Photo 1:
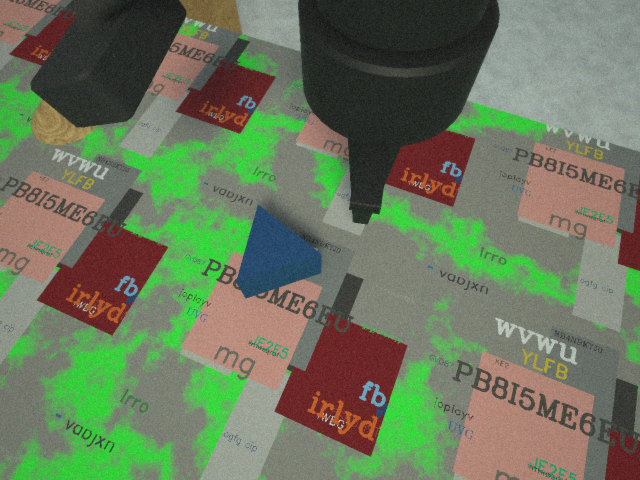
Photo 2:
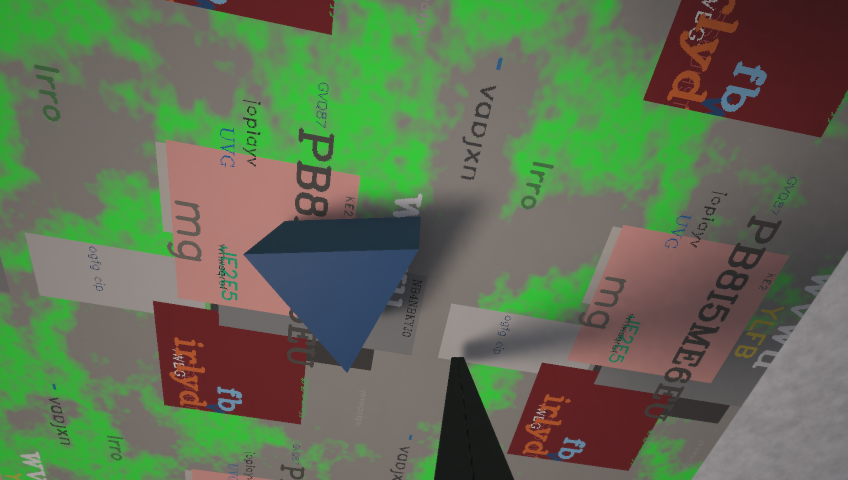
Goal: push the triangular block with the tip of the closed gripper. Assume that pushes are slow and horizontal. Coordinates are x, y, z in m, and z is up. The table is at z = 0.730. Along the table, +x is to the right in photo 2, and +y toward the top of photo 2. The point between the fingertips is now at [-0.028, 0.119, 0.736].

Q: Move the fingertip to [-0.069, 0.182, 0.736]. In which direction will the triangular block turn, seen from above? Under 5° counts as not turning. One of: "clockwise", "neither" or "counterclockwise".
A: counterclockwise

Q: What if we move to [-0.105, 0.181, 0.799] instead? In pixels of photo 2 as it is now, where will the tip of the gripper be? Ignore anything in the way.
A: [135, 335]

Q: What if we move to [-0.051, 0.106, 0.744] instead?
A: [406, 399]
